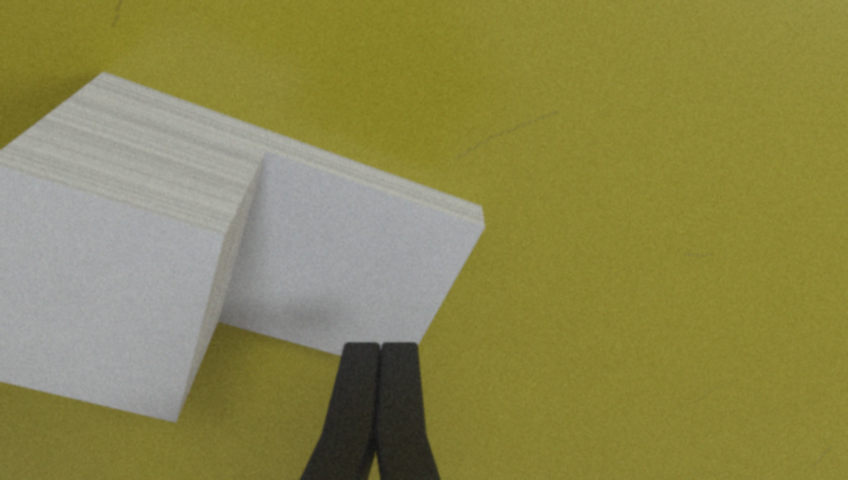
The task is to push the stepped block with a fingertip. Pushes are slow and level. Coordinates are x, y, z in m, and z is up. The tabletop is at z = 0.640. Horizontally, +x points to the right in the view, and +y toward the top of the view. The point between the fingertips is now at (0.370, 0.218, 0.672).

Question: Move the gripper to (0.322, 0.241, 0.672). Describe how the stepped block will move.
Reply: It slides along with almost no turn.

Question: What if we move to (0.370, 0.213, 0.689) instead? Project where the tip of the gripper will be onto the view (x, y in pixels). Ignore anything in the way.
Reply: (378, 422)

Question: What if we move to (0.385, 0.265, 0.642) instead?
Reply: (441, 132)

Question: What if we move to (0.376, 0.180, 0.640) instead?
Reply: (409, 363)
